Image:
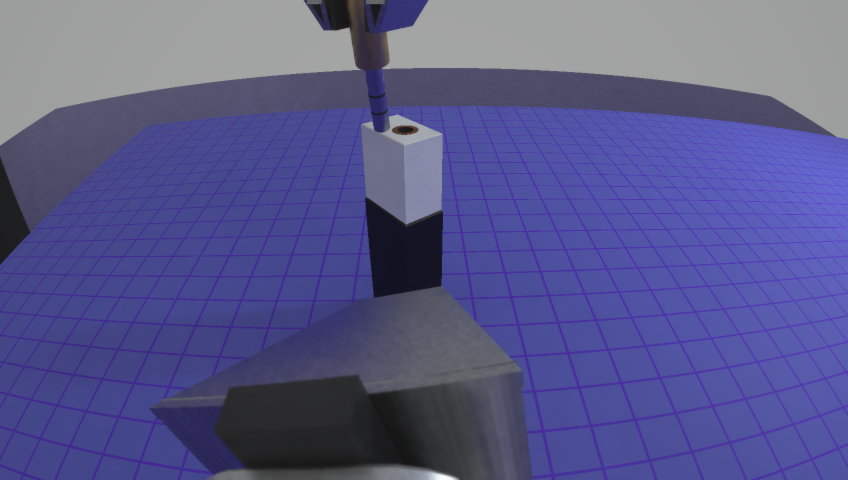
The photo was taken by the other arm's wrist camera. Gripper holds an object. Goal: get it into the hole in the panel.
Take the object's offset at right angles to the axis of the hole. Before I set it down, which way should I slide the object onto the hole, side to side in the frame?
Right
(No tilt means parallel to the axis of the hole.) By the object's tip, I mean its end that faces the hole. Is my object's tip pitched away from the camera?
Yes.
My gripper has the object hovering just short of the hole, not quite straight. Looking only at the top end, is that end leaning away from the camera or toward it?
Toward the camera.
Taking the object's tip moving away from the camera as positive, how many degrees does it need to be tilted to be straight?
-17°
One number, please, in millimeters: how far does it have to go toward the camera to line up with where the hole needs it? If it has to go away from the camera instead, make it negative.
-7.5 mm
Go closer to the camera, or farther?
Farther.
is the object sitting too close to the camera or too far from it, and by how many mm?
too close to the camera, 7.5 mm
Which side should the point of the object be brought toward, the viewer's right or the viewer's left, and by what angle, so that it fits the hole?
The viewer's left, 4°
